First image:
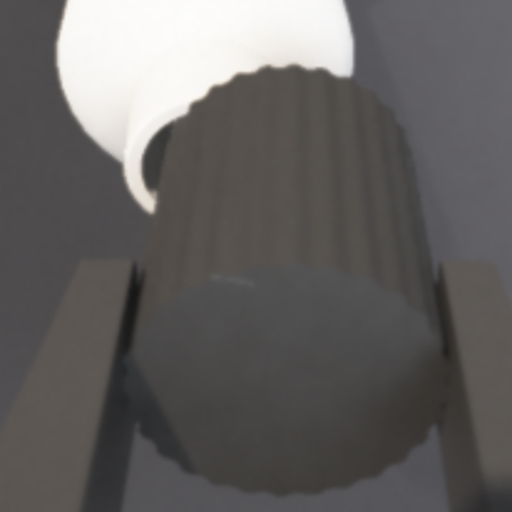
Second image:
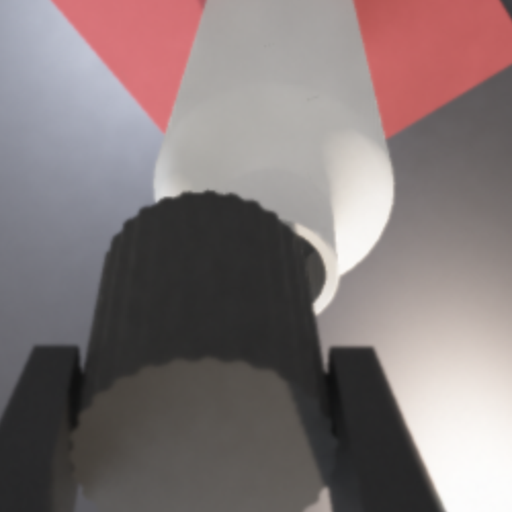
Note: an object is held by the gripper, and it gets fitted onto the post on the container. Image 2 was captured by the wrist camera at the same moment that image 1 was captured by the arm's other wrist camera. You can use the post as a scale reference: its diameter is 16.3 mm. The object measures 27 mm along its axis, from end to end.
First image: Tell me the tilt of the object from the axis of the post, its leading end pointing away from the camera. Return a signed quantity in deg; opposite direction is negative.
+1.2
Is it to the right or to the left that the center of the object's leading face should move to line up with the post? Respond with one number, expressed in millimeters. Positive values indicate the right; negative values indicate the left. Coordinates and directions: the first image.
-7
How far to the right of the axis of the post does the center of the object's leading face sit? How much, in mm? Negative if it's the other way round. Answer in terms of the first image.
+7
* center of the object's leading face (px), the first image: x=288, y=171
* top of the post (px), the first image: x=210, y=167
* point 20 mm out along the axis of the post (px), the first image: x=214, y=319
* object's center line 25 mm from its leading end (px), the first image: x=287, y=369
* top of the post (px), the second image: x=269, y=275
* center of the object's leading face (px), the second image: x=205, y=277
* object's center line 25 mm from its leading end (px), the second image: x=203, y=444
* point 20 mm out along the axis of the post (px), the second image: x=264, y=396
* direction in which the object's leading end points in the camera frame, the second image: [-0.02, -0.50, 0.86]
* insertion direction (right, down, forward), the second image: [0.07, -0.48, 0.87]
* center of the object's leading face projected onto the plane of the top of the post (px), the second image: x=206, y=271
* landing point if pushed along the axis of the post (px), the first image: x=287, y=164
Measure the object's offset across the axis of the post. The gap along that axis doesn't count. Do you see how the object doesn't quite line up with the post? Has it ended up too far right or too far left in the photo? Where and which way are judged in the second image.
It's ended up too far left.
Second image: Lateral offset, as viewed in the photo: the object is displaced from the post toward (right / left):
Left
